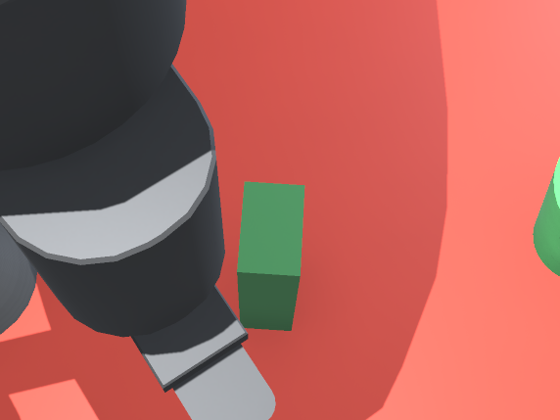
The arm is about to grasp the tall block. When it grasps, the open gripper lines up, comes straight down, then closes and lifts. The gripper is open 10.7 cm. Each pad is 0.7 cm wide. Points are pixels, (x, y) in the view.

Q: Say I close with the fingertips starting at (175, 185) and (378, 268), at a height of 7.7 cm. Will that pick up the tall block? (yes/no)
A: yes
